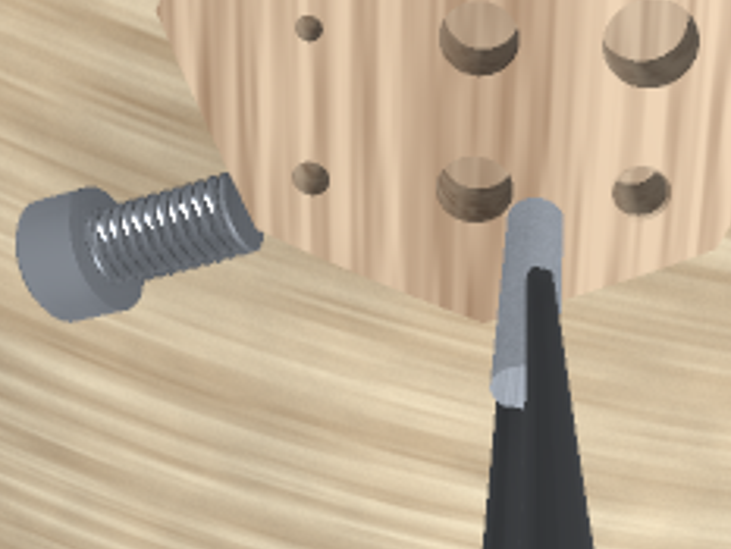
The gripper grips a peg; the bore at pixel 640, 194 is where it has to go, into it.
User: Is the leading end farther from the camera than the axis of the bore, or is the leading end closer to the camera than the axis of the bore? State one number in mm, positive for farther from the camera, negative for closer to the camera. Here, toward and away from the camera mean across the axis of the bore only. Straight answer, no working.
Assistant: -12.2
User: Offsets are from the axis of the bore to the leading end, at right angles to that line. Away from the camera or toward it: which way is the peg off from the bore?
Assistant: toward
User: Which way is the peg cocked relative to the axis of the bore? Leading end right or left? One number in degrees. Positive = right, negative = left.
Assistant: 3
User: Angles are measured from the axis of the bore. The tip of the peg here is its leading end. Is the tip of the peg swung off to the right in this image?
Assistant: Yes.
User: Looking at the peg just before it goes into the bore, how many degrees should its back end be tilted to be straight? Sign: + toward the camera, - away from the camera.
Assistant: +8°
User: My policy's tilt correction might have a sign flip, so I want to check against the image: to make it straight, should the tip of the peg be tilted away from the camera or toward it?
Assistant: The tip should be tilted away from the camera.
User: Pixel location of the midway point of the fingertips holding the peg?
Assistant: (526, 309)
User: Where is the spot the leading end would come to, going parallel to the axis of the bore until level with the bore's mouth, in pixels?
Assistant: (534, 156)
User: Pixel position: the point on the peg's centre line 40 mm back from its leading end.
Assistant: (526, 362)
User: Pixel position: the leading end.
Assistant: (535, 219)
